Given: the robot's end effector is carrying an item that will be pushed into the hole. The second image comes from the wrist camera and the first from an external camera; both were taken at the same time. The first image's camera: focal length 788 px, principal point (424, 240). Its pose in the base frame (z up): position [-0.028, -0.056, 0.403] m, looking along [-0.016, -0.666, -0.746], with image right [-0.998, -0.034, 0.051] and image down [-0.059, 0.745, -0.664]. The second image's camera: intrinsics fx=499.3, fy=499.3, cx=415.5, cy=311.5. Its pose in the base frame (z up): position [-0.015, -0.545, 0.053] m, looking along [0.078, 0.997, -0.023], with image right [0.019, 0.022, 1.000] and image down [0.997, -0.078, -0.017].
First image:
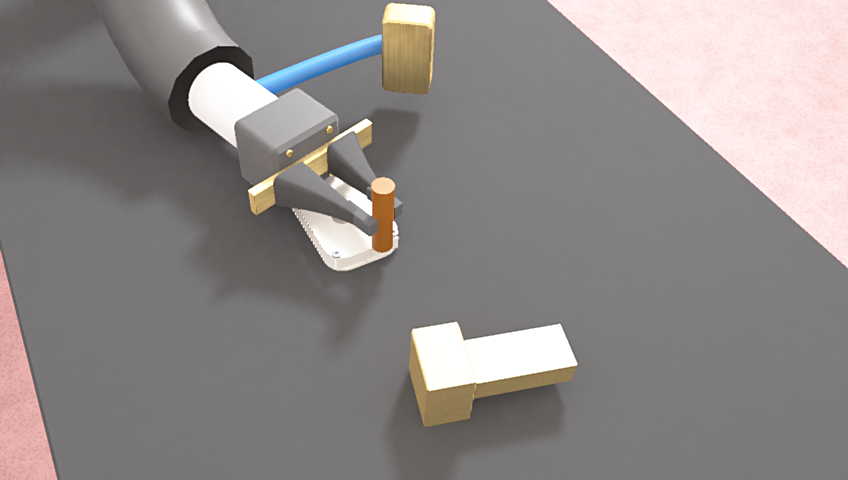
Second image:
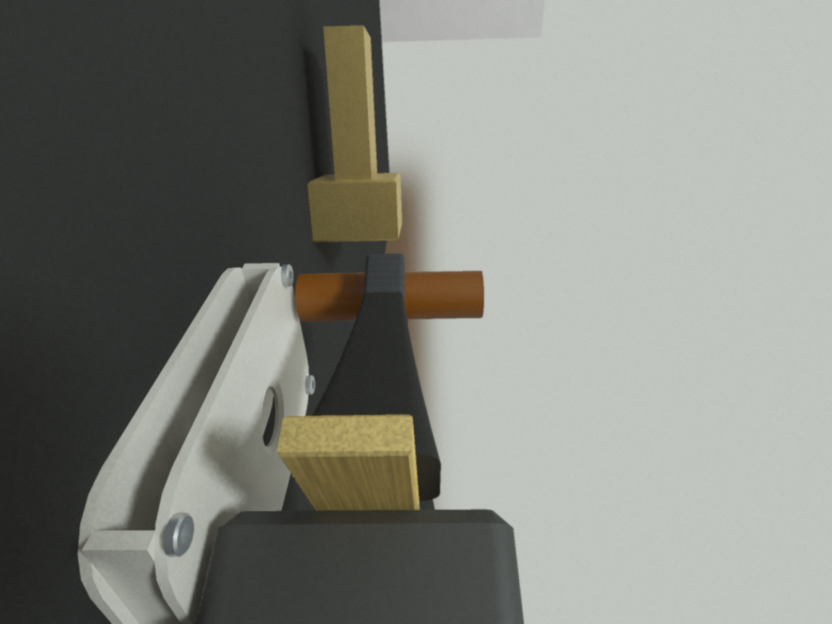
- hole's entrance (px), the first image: (342, 214)
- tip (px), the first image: (382, 244)
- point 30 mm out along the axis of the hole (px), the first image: (341, 183)
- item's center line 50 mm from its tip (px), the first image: (383, 190)
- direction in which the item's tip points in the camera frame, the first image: [-0.05, 0.66, 0.75]
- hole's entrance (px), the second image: (273, 416)
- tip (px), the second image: (301, 297)
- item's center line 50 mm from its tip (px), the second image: (469, 294)
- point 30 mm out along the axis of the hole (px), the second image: (392, 414)
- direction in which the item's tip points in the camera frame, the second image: [-1.00, 0.02, 0.02]
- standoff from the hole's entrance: 1.7 mm
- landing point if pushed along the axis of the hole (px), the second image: (296, 297)
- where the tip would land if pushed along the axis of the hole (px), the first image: (382, 246)

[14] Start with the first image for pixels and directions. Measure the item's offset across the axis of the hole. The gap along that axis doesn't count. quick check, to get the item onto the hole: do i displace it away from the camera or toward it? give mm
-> away from the camera, 28.6 mm

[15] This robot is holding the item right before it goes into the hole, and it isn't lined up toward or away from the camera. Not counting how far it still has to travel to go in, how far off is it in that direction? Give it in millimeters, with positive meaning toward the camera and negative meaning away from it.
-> +28.6 mm

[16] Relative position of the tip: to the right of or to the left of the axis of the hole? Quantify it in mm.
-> right, 26.1 mm

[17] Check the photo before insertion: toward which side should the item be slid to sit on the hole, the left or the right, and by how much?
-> The left, 26.1 mm

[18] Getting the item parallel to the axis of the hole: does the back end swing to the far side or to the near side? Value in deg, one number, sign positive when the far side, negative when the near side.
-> 0

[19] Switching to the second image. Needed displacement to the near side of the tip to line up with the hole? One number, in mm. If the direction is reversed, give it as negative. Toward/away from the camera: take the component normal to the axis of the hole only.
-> 21.3
